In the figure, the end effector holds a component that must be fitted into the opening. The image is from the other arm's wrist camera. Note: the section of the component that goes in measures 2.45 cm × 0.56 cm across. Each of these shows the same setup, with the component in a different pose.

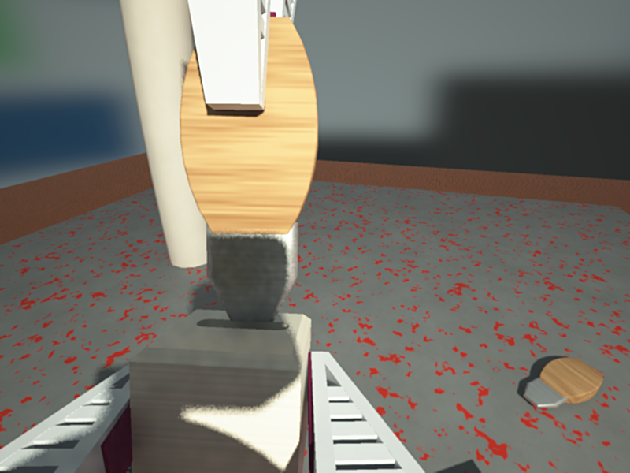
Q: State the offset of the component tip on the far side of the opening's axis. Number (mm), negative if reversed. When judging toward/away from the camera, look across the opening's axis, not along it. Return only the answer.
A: 1
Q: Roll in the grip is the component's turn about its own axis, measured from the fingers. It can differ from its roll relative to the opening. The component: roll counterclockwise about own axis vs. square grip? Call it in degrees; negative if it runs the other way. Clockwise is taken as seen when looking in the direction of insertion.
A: 3
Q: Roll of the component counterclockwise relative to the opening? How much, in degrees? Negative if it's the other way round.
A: 2
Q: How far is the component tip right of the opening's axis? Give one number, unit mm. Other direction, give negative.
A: 3
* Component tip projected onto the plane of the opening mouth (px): [252, 322]

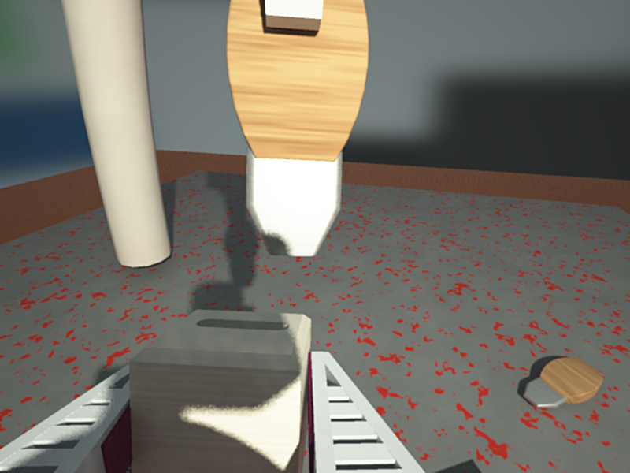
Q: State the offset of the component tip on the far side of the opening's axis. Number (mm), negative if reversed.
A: -3
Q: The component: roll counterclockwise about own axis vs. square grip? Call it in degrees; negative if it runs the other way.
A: 0
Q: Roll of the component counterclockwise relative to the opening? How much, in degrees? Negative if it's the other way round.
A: 9
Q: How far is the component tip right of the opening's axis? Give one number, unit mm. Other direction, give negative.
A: 13
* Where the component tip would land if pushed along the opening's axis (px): [290, 327]

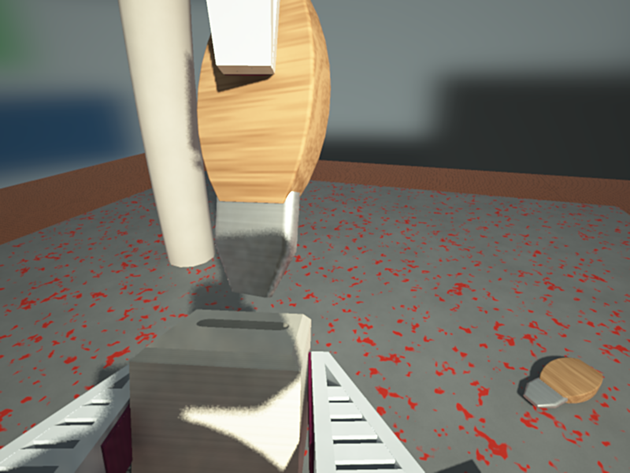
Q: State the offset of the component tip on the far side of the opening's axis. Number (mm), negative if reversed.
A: -1
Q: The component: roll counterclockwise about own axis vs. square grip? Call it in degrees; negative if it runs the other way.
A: -22
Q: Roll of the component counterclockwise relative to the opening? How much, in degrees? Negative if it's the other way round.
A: -22
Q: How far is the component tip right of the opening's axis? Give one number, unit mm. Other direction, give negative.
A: 2
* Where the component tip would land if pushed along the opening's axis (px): [251, 325]

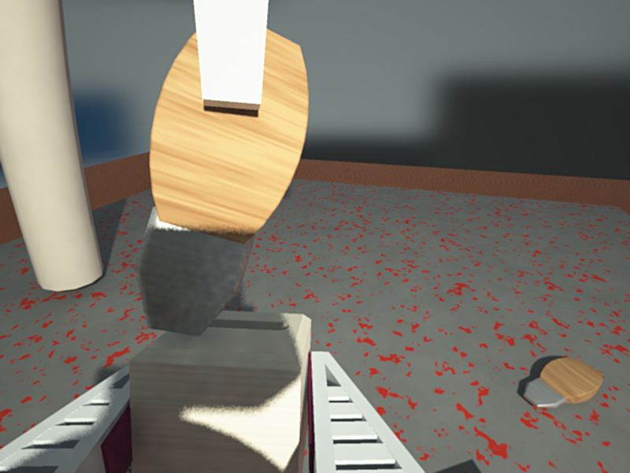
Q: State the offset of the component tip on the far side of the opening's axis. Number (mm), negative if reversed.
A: -6
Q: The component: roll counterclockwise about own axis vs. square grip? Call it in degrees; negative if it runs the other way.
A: 4
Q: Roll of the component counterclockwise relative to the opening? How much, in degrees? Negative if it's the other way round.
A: 24
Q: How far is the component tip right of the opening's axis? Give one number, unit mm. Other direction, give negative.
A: -16
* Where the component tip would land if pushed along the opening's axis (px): [174, 338]

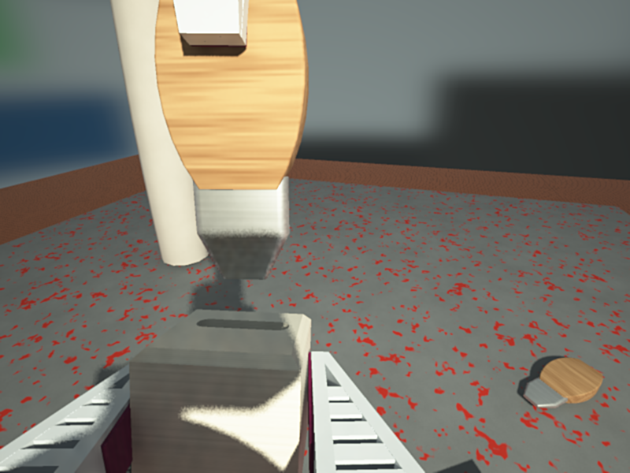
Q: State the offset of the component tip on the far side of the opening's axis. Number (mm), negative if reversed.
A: 2
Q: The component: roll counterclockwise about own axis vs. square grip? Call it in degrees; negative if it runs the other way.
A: -1
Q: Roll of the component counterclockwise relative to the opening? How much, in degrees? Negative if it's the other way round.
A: 0
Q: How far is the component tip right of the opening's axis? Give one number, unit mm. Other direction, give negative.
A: 1
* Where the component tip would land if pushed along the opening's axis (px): [244, 321]

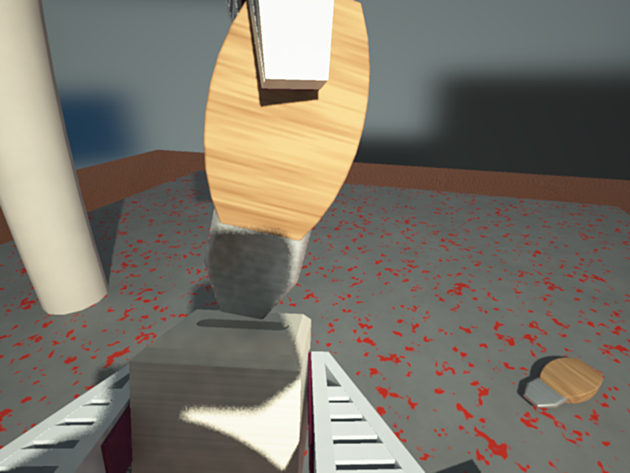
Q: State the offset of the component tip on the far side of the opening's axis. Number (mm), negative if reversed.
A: 0
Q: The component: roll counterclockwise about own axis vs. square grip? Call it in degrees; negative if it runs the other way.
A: -10
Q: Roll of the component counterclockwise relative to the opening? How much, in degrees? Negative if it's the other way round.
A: 9
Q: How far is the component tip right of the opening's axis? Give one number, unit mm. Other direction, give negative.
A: 0
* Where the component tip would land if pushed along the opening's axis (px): [242, 324]
